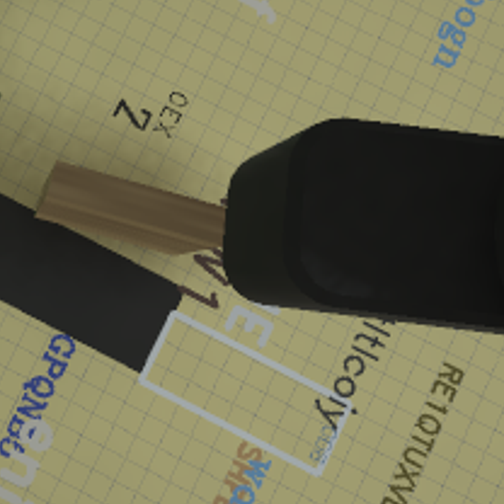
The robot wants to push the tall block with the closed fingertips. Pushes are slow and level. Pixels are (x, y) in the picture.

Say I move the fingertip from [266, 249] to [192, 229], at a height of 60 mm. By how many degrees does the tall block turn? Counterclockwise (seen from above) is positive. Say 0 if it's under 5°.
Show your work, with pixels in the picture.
In the picture, it goes mostly left.
The center of mass is at [121, 213]. Projected to the push's height, it's at [130, 208].
The push's line passes through the center of mass.
Pushing left, through the center of mass, slides it with almost no turn.
Answer: 0
